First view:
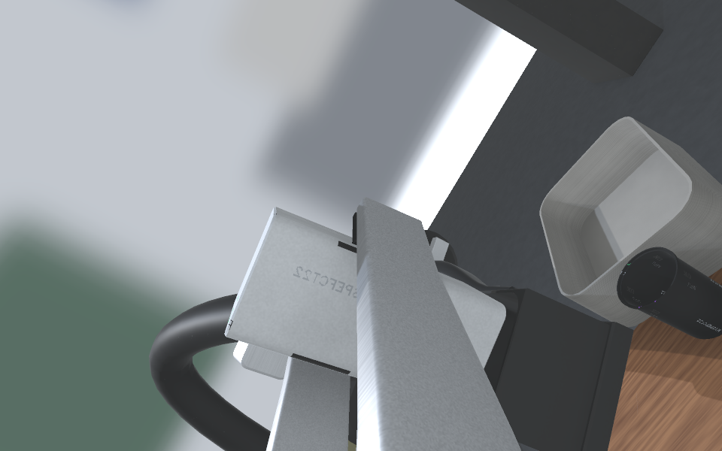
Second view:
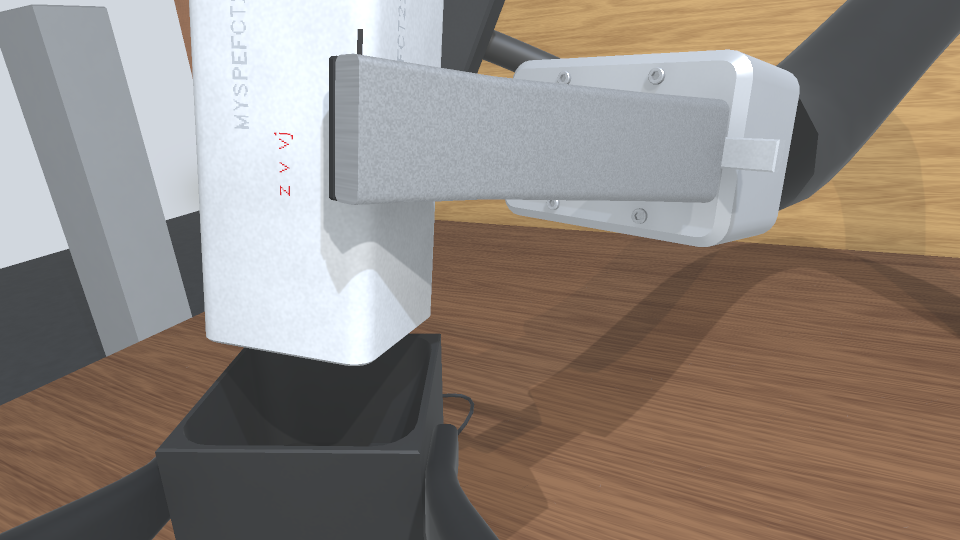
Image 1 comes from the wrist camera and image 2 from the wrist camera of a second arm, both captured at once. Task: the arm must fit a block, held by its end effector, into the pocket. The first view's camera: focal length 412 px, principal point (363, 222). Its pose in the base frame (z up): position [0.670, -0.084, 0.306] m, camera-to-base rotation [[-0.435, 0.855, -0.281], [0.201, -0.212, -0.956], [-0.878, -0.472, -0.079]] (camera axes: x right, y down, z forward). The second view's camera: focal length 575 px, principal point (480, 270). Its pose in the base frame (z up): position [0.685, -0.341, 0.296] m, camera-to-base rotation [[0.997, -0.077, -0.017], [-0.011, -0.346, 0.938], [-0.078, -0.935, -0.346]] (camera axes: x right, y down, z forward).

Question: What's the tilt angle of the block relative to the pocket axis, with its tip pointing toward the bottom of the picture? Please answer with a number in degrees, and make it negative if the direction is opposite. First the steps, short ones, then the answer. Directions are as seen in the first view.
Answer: Tip at (461, 339)
50 mm back along its center line: (333, 293)
If it were straight, that would be at (333, 285)
The difference has a component of 7.6 px toward the bottom of the picture
At about 3.02 px/mm, that's 7.6 / 3.02 = 2.5 mm
Its tail end leans asin(2.5 / 50) = 3° that way, so its tip points toward the top of the picture
Final answer: -3
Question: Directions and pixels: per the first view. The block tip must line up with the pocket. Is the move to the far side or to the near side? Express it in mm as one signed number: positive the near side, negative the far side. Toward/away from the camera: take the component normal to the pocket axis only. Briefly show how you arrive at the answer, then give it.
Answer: The first view: tip at (461, 339), pocket at (474, 347)
The second view: tip at (327, 326), pocket at (322, 381)
Let g be the gap along the axis, d the offset away from the first view's camera, and s the offset downward in the first view
s ≈ -0.8 mm
In the first view it looks 4.7 mm out along the axis: 0.9 g + 0.44 d = 4.7
In the second view it looks 11.7 mm out along the axis: 0.87 g - 0.46 d - 0.19 s = 11.7
Solving: g = 9.1 mm, d = -7.9 mm
Final answer: -7.9
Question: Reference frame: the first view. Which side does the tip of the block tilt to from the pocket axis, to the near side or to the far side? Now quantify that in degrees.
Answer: 7 deg to the far side
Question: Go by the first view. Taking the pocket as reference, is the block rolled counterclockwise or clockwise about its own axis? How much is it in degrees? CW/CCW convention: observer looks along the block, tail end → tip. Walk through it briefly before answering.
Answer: Across its tip, its midline runs from (442, 385) to (481, 293)
Matched to the pocket, that would run from (448, 390) to (474, 291)
So it's rolled about 15° clockwise
Final answer: 15 deg clockwise
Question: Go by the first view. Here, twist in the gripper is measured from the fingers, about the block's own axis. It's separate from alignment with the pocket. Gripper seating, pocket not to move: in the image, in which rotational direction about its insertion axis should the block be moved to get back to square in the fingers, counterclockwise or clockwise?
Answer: Clockwise
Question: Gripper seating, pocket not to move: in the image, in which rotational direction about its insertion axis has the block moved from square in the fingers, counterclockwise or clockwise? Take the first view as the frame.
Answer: Counterclockwise
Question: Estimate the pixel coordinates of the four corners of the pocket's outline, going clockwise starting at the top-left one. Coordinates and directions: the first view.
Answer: (466, 294), (523, 291), (484, 422), (434, 393)
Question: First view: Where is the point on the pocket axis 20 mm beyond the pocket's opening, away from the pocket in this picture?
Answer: (426, 327)
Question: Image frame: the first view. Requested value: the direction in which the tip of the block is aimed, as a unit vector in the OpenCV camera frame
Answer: [0.90, 0.37, 0.23]
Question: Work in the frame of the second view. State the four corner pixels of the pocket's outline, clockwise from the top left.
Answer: (259, 334), (434, 335), (412, 446), (167, 444)
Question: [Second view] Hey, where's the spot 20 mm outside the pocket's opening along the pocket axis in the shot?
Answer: (313, 294)
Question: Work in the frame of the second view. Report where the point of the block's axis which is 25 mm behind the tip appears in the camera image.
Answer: (327, 213)
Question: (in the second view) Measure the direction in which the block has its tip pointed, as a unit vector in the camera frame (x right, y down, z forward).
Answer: [-0.06, 0.97, 0.23]
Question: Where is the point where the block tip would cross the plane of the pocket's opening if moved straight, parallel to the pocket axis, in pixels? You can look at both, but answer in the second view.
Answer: (331, 362)
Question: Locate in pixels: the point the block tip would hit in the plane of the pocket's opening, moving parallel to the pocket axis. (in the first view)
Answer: (484, 349)
